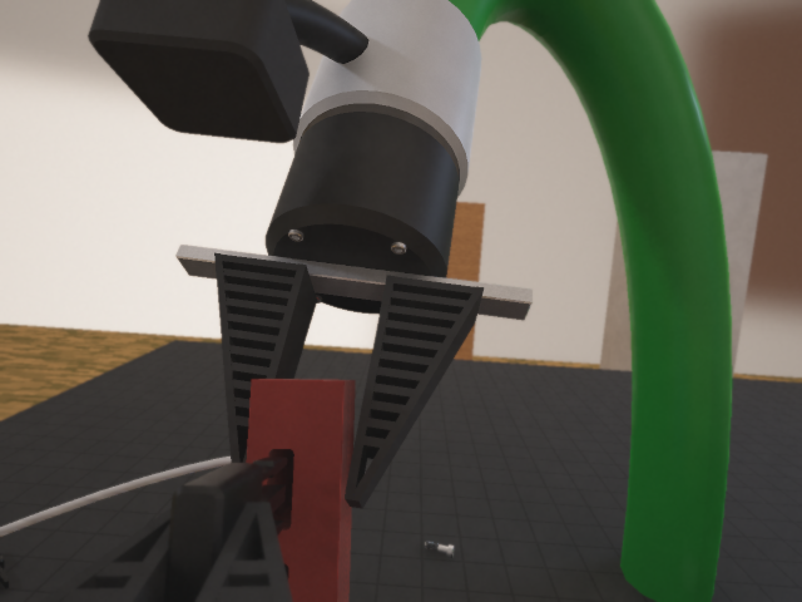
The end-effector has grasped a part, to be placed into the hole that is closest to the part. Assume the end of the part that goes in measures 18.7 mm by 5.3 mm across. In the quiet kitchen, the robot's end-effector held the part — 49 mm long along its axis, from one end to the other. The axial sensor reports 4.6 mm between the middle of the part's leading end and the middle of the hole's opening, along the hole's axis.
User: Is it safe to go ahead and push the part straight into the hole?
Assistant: Yes. It's lined up and straight, so slide it straight in.
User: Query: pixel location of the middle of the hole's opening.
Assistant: [279, 489]
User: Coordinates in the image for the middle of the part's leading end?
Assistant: [275, 492]
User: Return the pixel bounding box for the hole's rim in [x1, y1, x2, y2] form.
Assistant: [265, 448, 293, 530]
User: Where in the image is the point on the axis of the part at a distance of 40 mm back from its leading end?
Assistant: [213, 544]
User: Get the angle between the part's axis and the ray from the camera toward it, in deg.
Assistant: 18.4 degrees
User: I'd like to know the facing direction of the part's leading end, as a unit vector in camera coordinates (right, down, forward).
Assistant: [0.02, 0.16, 0.99]
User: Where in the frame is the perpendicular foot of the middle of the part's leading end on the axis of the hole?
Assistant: [275, 493]
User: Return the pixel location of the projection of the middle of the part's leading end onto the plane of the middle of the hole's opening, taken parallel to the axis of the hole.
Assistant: [279, 488]
